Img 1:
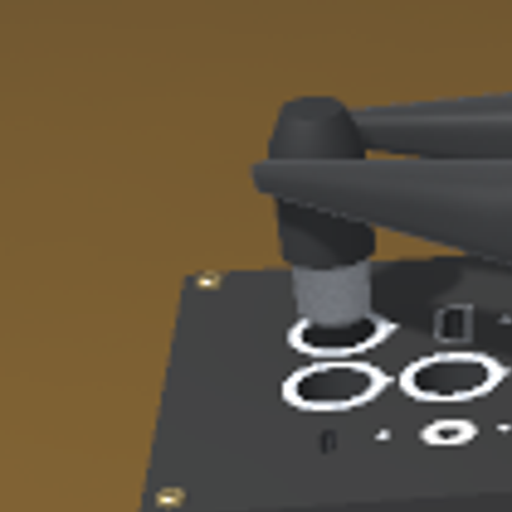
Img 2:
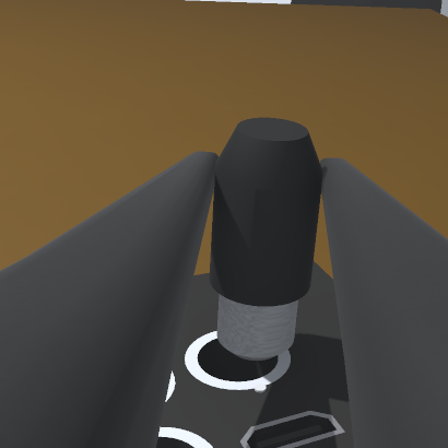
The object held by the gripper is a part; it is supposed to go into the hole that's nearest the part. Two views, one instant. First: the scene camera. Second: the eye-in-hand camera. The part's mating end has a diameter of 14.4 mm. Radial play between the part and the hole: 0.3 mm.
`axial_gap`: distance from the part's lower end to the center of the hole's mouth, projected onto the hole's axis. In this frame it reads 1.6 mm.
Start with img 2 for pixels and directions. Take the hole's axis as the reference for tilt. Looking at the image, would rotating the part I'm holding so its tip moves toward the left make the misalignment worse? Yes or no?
Yes

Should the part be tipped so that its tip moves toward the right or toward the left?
Its tip should move toward the right.

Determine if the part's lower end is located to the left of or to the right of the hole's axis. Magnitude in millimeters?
right, 3.0 mm

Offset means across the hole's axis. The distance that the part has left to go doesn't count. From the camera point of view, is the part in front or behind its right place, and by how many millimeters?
Behind, 2.0 mm

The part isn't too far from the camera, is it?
Yes, it is.

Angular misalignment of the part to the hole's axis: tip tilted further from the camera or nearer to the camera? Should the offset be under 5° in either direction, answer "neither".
neither

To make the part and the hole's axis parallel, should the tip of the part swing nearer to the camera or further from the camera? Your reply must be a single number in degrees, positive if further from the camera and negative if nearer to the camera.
-1
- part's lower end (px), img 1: [335, 317]
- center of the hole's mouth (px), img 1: [339, 332]
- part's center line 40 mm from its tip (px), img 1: [313, 120]
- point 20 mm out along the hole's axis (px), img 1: [324, 237]
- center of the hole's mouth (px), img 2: [238, 357]
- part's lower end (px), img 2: [254, 344]
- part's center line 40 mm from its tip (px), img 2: [271, 143]
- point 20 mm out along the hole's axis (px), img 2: [241, 260]
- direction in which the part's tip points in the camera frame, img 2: [-0.10, 0.92, 0.38]
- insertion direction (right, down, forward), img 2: [-0.06, 0.93, 0.37]
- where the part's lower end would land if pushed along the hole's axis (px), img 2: [254, 351]
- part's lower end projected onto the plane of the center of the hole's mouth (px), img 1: [337, 324]
